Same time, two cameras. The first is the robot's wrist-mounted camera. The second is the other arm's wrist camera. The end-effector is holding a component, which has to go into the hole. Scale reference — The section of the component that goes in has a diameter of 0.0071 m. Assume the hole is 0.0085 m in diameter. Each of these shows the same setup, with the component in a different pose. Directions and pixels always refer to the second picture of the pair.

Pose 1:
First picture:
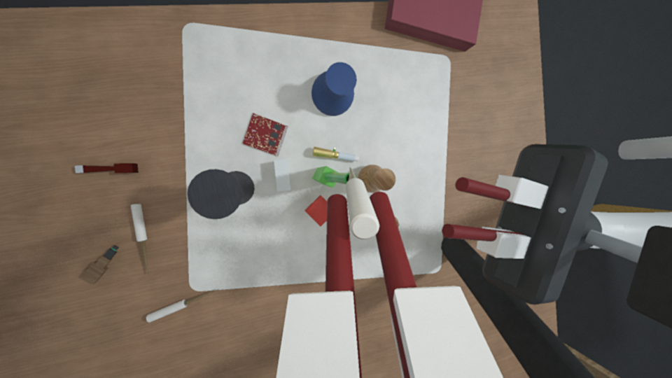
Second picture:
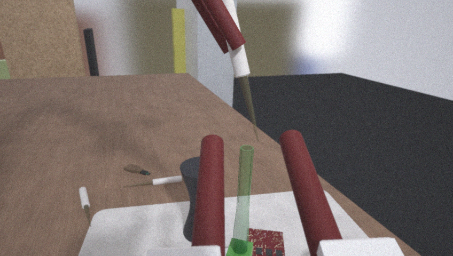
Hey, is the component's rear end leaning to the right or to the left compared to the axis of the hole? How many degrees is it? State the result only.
left, 17°
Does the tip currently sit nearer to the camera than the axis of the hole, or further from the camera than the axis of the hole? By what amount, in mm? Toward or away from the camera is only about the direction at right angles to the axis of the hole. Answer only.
further, 4.7 mm
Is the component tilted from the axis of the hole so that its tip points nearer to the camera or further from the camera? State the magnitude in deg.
nearer, 6°

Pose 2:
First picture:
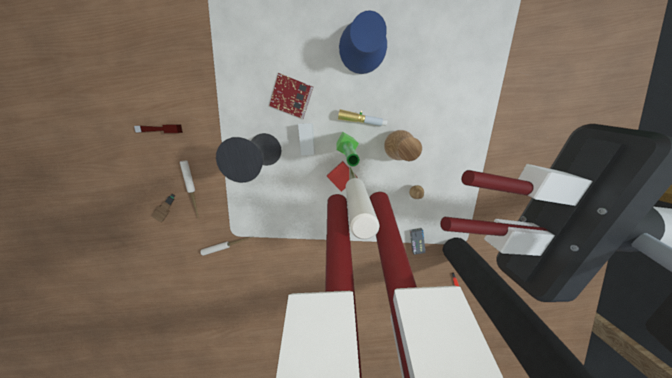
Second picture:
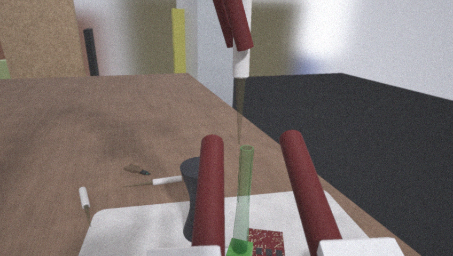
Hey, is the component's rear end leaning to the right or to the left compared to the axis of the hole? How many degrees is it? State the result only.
left, 2°
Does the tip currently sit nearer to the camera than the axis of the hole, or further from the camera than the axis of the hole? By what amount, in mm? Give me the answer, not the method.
further, 0.4 mm
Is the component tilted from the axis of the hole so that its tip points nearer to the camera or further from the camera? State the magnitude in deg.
further, 1°

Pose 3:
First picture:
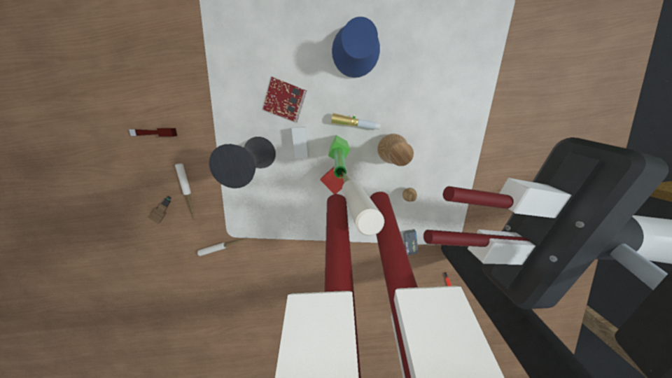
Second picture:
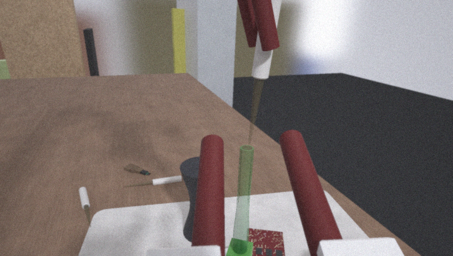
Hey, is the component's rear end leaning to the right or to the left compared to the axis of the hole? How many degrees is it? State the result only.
right, 4°
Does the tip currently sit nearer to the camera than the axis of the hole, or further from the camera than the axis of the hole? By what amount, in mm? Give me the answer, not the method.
nearer, 1.5 mm
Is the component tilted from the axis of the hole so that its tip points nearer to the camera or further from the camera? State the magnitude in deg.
further, 3°

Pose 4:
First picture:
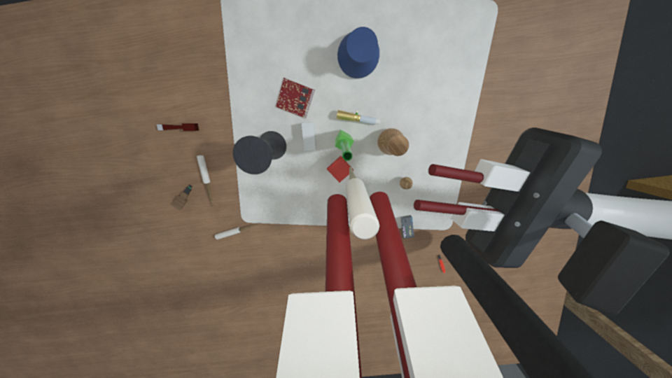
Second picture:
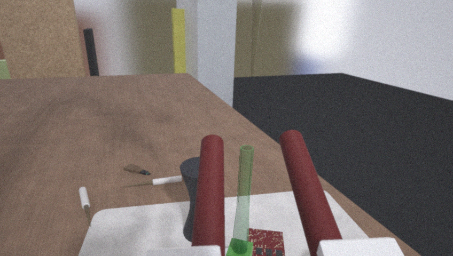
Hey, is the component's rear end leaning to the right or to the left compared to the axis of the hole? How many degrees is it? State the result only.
0°
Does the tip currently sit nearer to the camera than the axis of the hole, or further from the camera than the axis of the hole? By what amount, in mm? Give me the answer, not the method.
0.0 mm
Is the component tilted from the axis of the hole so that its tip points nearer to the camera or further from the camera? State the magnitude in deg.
0°
